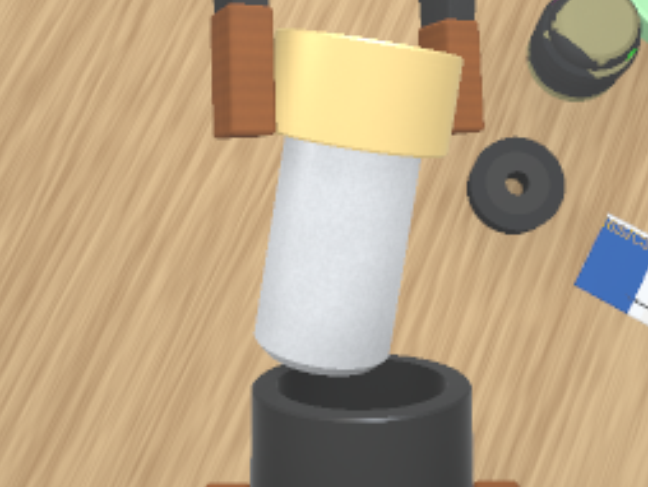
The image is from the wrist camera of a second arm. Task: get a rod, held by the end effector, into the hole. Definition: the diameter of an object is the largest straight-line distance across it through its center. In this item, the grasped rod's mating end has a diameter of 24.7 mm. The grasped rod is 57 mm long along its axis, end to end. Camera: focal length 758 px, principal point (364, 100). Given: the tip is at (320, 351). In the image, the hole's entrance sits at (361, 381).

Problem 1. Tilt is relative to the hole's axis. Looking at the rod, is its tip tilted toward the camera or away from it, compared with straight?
away
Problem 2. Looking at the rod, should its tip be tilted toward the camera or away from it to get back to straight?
toward
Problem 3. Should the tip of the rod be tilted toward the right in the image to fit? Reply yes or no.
yes
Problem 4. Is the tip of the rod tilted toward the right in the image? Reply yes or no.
no
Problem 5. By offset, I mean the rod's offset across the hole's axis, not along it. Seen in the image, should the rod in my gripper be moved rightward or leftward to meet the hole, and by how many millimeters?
Rightward, 7 mm
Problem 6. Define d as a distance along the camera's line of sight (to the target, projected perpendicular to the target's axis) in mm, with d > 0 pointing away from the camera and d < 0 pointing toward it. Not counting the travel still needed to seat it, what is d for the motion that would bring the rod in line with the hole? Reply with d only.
-8
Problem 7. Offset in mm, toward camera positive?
-8 mm
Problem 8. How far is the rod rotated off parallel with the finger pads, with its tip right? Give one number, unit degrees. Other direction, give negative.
-7
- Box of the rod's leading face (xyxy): [263, 330, 376, 375]
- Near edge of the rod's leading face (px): (317, 374)
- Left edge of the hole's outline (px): (276, 382)
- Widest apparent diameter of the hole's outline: 171 px
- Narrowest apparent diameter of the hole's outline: 52 px
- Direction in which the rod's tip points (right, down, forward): [-0.16, 0.99, 0.04]
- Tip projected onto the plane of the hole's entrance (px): (320, 369)
